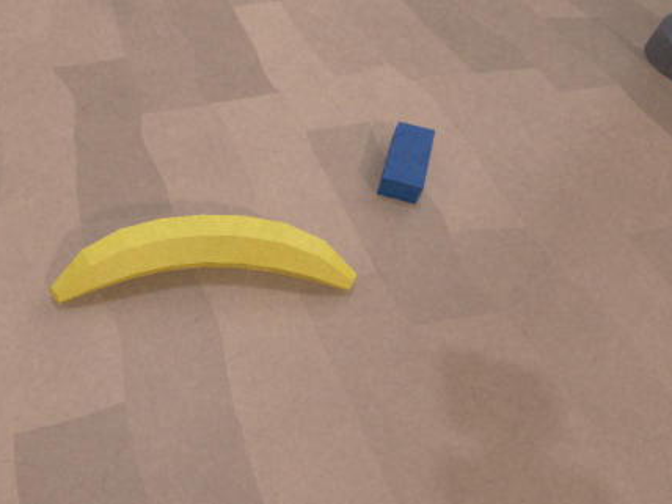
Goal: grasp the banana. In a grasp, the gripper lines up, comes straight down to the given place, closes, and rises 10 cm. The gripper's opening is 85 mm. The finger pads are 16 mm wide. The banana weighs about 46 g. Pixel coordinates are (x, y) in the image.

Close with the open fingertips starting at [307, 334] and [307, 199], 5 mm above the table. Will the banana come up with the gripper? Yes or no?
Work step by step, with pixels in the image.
Way in: clear.
The fingers overlap it by 15 mm from their tips.
Width at the pads: 24 mm
Once gripped, the pads press on it about 5° from head-on.
Weight: about 46 g
Center of mass: [202, 251], 52 mm horizontally from the middle of where it's gripped
The pads can hold that.
Answer: Yes
